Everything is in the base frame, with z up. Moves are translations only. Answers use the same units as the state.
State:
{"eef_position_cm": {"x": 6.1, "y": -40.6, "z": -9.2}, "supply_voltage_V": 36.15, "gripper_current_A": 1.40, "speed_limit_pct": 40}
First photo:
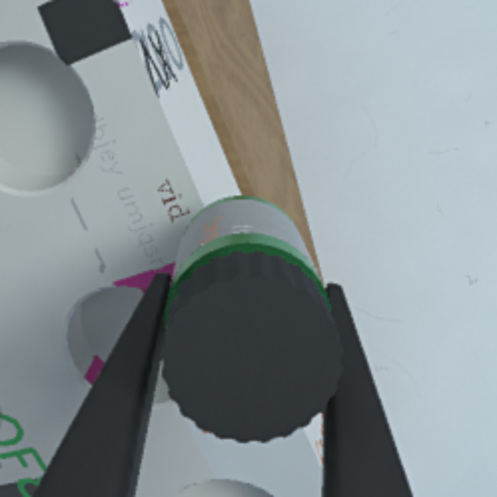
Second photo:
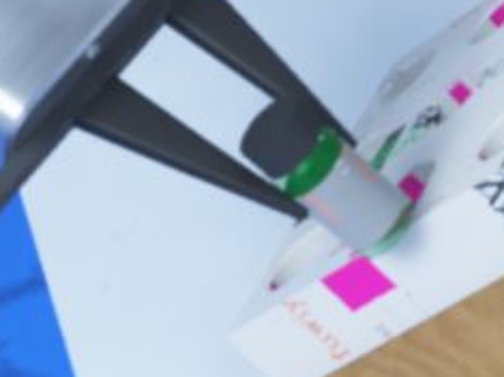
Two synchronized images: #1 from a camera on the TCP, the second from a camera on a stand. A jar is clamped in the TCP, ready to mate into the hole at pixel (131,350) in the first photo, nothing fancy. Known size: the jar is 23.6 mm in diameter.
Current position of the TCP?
{"x": 6.1, "y": -40.6, "z": -9.2}
